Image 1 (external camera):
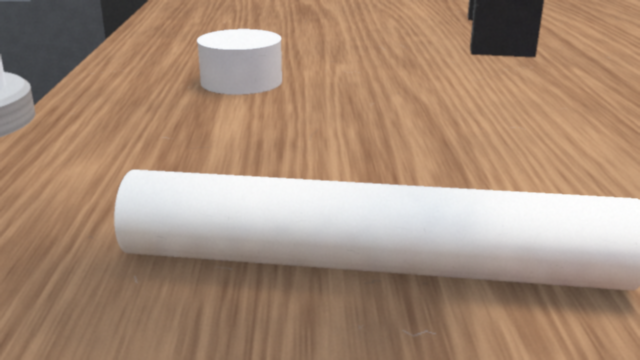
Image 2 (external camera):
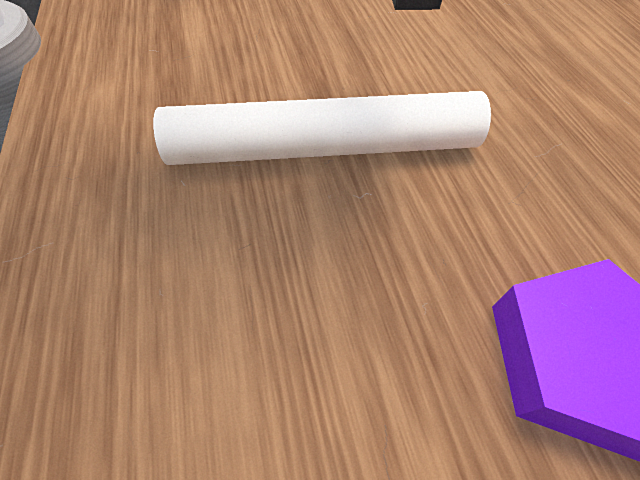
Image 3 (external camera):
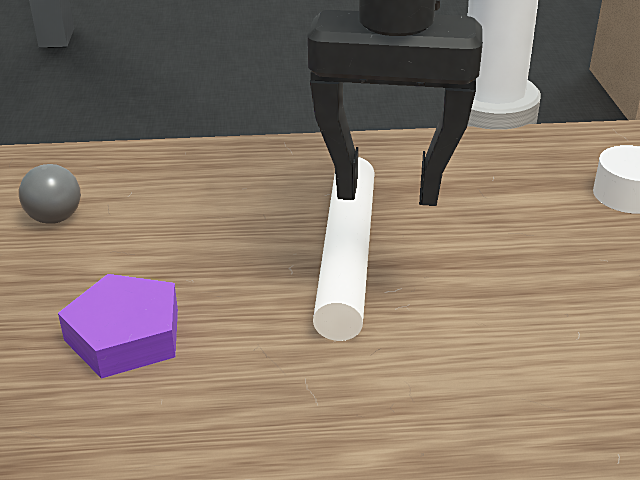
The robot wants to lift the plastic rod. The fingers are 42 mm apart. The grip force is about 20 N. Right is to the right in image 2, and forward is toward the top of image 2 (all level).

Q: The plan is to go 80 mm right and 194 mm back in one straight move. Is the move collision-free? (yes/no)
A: yes
